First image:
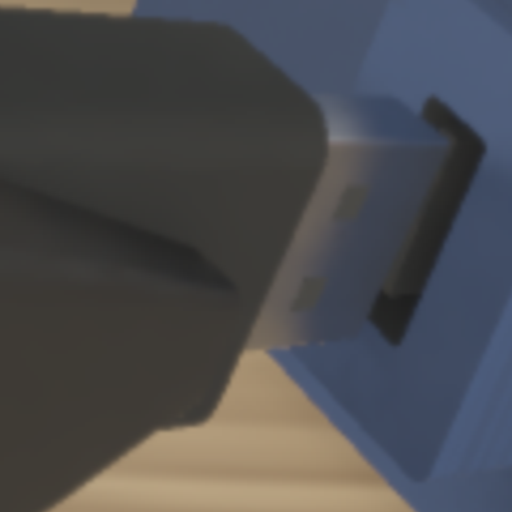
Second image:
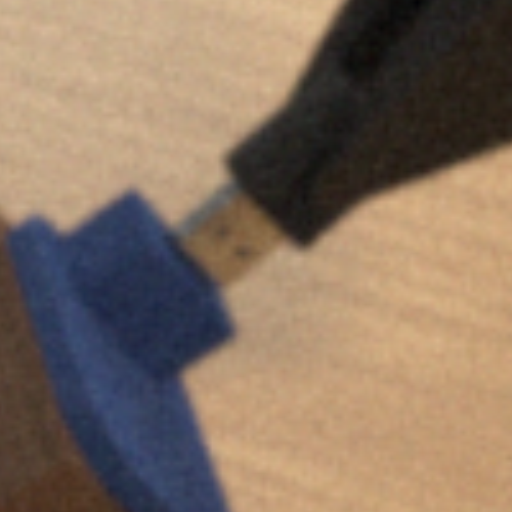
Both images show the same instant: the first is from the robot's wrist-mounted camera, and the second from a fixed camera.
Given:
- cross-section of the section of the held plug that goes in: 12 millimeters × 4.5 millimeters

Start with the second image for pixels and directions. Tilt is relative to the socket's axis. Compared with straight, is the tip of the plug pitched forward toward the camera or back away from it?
The tip is pitched forward toward the camera.
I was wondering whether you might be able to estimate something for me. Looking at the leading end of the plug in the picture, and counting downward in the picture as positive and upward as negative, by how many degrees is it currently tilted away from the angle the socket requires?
+6°
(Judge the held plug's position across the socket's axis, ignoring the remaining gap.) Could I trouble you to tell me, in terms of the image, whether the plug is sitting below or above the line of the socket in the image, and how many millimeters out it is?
Below, 1 mm
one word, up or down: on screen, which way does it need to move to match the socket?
up
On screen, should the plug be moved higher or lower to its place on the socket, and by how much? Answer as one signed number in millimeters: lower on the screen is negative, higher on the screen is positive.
+1 mm
